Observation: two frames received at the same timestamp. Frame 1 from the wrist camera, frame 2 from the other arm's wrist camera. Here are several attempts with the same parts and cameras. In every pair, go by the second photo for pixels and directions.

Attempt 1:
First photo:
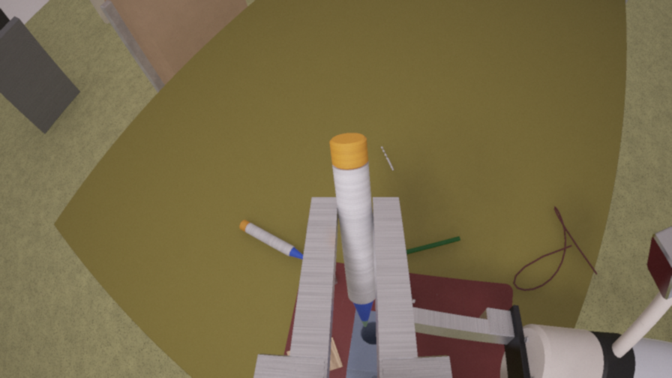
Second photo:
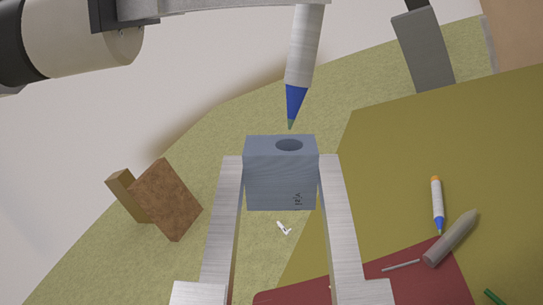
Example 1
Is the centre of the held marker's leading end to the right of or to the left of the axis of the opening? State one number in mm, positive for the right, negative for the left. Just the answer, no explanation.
0.1
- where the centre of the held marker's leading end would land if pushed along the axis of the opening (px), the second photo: (289, 139)
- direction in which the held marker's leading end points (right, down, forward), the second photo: [-0.15, 0.93, 0.34]

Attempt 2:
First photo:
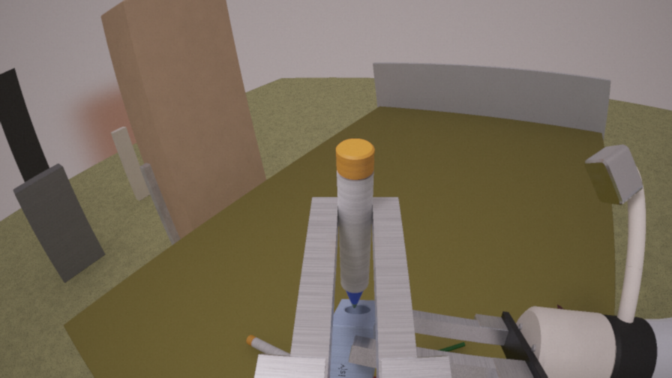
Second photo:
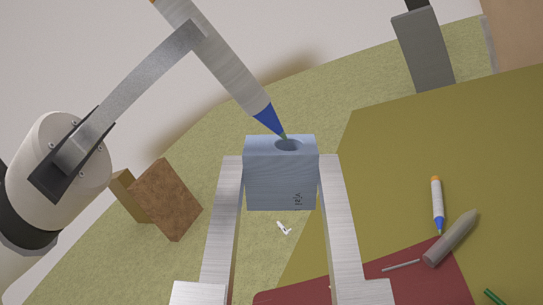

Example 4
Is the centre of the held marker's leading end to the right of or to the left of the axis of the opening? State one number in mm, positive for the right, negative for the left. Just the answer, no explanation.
-1.5
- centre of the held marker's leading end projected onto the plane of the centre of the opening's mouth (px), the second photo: (286, 142)
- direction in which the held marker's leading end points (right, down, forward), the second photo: [0.58, 0.67, 0.45]
